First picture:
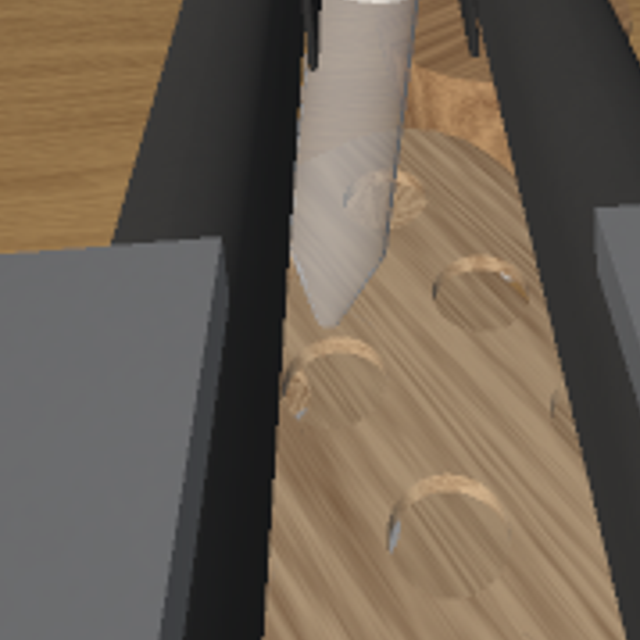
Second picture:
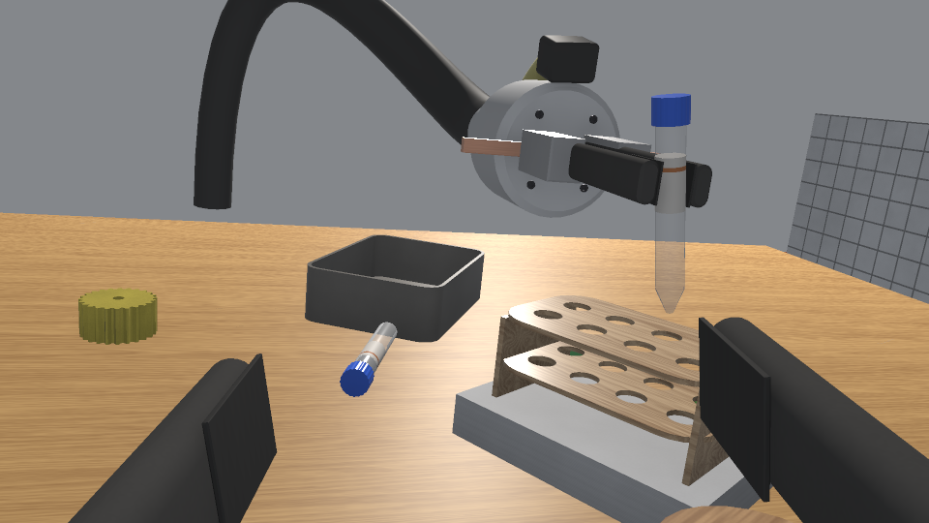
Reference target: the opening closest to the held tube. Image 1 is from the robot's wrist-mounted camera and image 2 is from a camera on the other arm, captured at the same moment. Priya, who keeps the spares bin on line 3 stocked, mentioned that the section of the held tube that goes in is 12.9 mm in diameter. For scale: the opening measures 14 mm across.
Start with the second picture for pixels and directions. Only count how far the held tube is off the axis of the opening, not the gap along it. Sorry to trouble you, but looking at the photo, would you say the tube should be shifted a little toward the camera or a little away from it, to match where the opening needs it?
toward

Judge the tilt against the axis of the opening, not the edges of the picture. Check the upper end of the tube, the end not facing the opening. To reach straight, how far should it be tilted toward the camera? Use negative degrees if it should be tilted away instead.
-7°

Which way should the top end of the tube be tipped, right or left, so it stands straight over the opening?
It should be tipped right.
